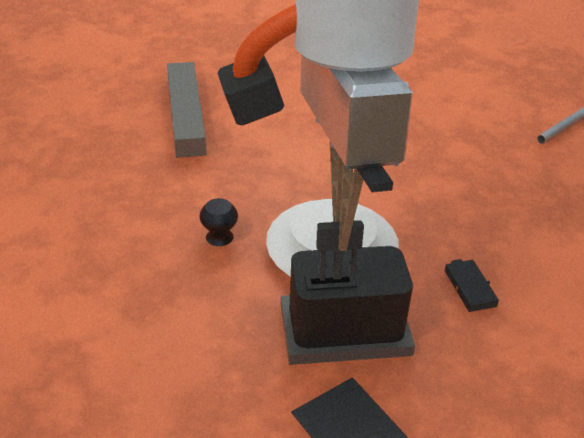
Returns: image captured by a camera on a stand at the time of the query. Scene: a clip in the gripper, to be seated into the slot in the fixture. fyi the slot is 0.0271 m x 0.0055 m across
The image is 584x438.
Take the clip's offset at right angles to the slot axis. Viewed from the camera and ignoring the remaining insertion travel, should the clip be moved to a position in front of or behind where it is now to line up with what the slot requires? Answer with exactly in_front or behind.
behind
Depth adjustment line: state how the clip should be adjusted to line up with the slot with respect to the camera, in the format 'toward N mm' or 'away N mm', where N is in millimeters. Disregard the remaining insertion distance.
away 6 mm
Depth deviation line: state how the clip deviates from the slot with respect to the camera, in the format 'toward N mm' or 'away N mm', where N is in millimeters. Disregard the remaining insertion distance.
toward 6 mm
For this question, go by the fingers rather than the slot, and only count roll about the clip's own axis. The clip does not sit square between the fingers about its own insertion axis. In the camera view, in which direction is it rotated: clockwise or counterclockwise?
Clockwise
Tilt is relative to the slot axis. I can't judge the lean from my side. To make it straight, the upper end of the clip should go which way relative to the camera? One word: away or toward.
toward
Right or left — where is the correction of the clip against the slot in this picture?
Left
